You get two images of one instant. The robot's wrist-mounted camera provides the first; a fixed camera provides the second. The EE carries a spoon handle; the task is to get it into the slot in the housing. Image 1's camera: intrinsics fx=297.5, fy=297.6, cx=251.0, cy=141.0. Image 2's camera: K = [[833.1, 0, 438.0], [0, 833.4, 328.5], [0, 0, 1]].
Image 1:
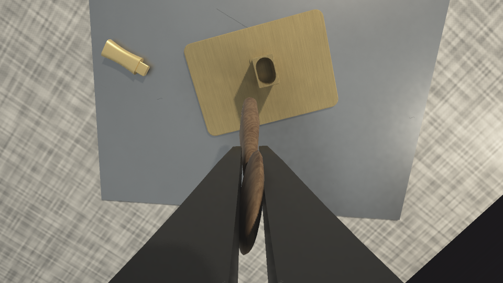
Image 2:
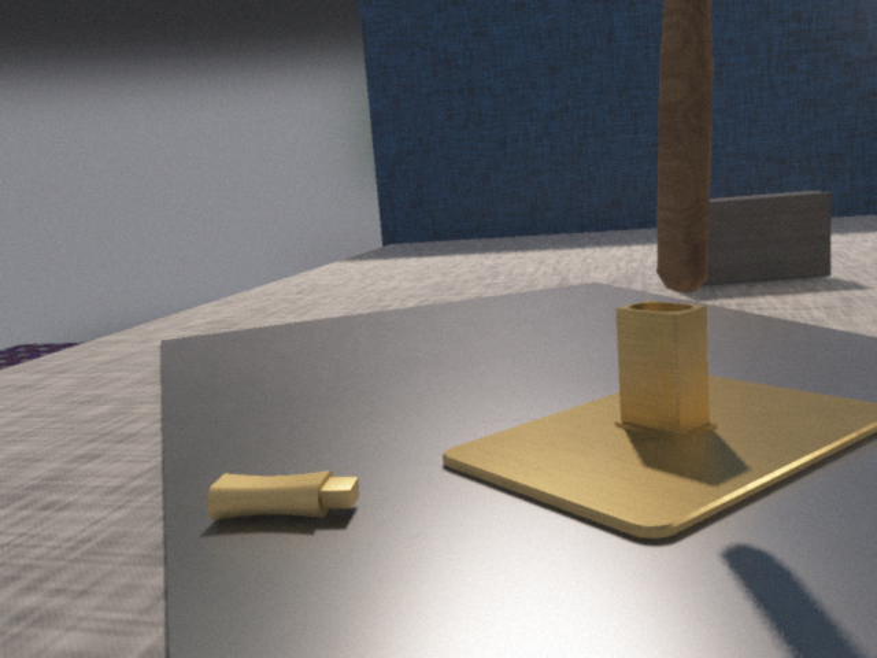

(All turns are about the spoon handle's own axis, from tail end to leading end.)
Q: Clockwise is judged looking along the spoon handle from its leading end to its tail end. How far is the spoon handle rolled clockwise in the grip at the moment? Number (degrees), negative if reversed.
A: -12.9
